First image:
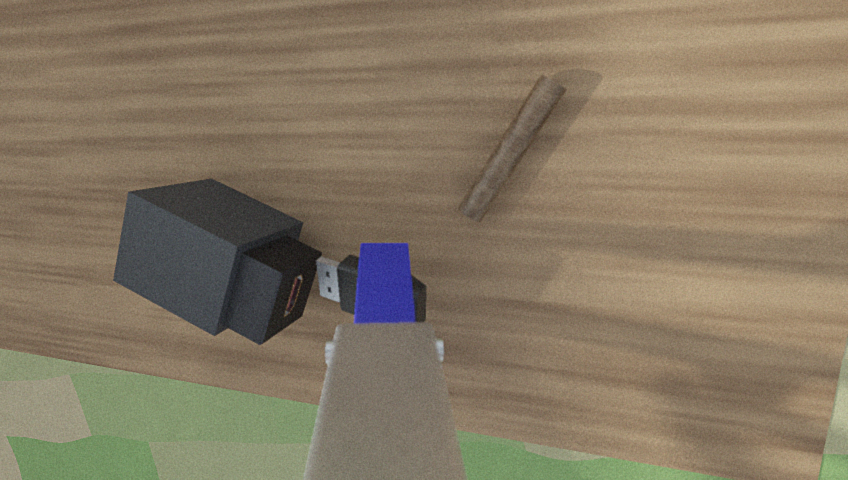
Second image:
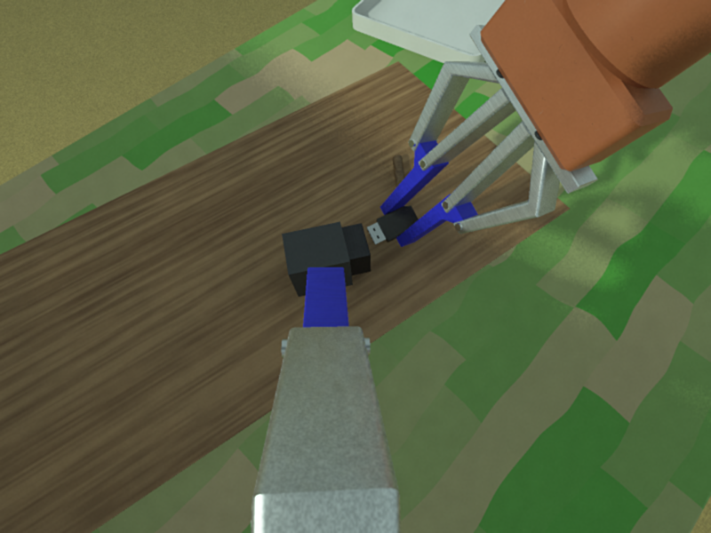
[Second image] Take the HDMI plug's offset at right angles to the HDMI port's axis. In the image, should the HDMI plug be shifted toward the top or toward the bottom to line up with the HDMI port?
Toward the bottom
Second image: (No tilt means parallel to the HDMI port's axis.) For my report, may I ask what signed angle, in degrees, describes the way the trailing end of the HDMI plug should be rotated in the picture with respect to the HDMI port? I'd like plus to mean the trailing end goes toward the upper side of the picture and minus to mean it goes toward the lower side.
-14°
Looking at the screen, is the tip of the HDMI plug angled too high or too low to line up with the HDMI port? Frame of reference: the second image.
Too low
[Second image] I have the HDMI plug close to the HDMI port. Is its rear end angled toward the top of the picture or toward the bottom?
Top
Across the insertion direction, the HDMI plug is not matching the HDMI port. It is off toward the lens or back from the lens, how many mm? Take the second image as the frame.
Back from the lens, 7.7 mm.
